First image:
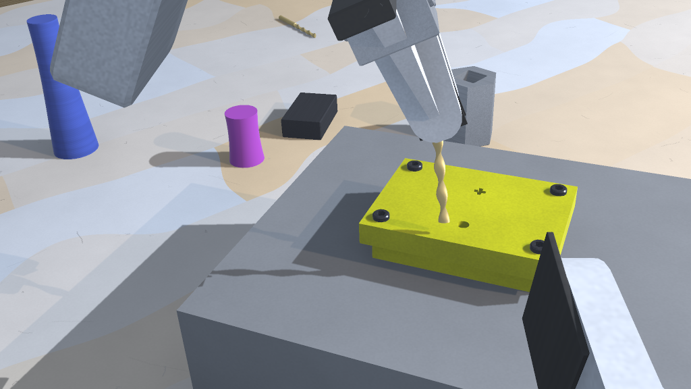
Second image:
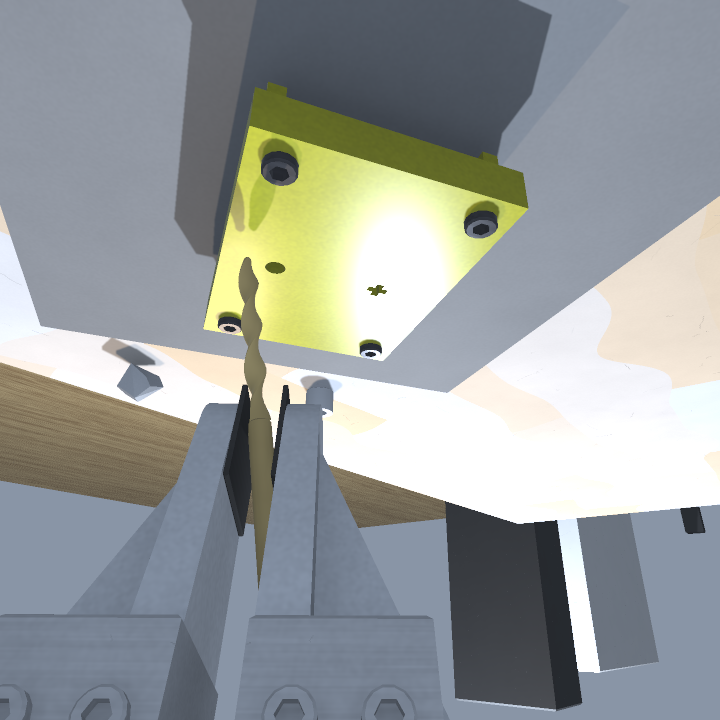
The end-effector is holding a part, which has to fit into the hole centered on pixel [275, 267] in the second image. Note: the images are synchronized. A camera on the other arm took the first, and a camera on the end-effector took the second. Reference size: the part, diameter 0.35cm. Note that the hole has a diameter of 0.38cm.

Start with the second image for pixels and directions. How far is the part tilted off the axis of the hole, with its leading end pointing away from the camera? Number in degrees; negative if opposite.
+7
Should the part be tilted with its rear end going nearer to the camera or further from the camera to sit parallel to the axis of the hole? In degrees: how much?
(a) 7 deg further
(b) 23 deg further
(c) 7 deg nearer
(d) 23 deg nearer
a
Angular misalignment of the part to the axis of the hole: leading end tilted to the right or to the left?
left
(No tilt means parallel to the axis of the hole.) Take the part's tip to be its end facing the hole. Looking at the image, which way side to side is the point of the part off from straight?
Left
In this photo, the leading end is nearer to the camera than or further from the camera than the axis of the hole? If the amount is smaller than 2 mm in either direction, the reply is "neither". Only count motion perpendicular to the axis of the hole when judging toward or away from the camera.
nearer
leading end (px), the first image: (444, 222)
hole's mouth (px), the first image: (463, 224)
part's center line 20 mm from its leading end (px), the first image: (439, 160)
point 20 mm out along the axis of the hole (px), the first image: (466, 169)
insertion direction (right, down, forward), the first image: [0.04, 0.85, 0.53]
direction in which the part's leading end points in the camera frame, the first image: [0.12, 0.93, 0.36]
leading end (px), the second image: (247, 263)
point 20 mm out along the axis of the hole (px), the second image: (265, 363)
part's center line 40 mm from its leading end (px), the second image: (263, 481)
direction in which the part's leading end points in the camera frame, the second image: [-0.16, -0.85, 0.51]
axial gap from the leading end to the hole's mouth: 4 mm
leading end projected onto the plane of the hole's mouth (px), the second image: (249, 247)
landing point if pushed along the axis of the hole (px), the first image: (443, 231)
